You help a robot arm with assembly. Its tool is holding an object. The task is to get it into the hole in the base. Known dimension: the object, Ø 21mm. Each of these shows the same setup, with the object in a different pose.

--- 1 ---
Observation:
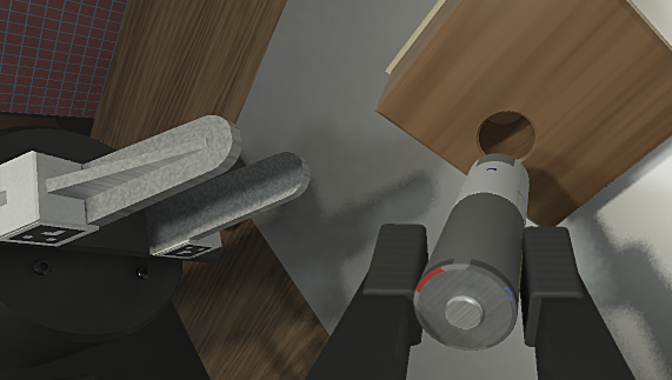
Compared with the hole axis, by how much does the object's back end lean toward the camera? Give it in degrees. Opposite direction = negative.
14

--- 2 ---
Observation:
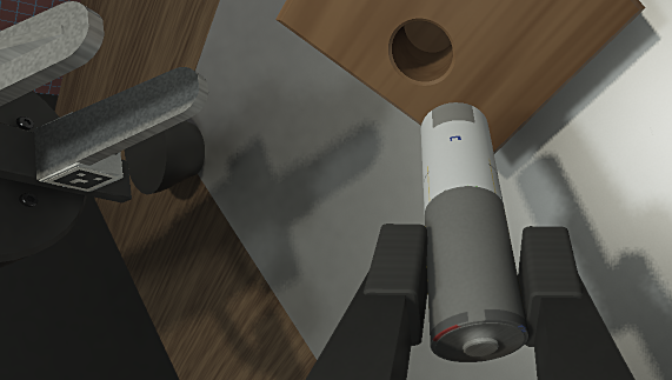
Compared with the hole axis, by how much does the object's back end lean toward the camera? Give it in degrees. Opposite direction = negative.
-10

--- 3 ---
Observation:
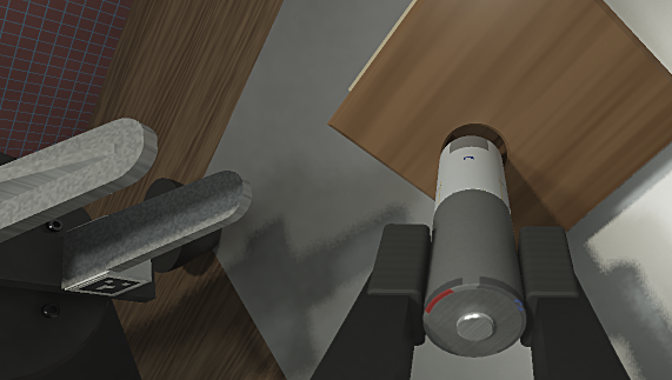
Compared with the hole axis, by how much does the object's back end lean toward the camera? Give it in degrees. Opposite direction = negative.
-1

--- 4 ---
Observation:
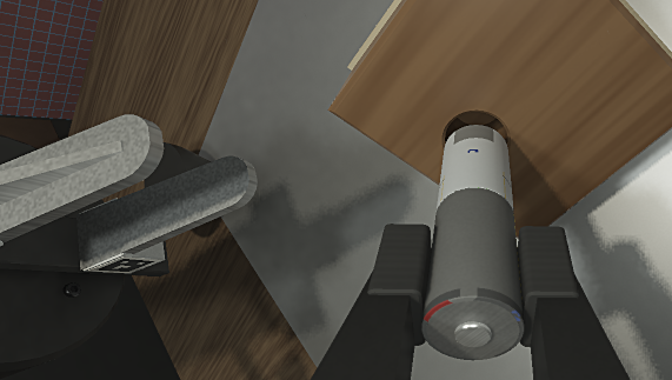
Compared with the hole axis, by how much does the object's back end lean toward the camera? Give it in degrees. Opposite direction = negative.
0

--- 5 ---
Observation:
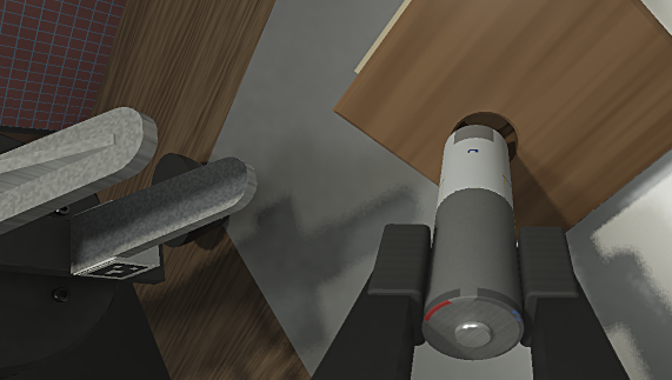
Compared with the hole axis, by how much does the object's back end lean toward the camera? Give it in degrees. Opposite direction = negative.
-3
